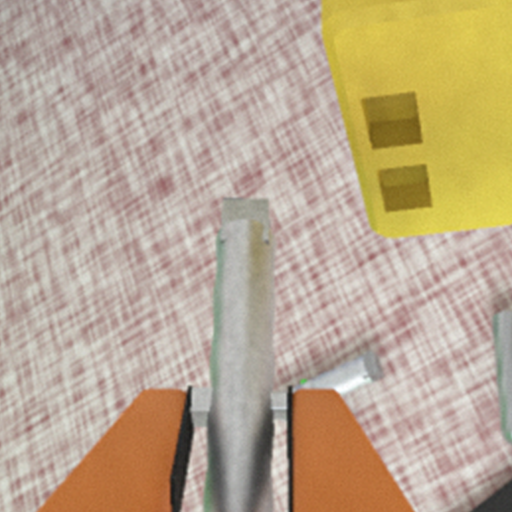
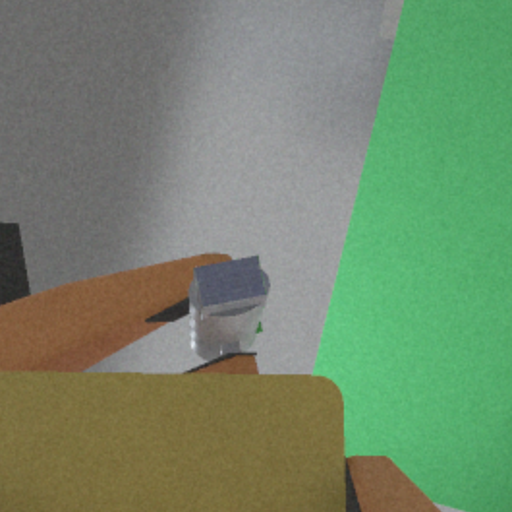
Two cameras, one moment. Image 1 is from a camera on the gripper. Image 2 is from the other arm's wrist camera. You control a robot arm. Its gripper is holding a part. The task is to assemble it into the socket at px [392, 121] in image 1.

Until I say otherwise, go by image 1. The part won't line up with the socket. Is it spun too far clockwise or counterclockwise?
It's spun 12° too far clockwise.
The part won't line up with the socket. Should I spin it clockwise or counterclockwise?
Spin it 12° counterclockwise.
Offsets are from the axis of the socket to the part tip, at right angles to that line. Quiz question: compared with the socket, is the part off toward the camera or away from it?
Away from it
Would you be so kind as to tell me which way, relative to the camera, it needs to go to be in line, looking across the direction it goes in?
Toward the camera
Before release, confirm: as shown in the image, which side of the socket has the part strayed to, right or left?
Left
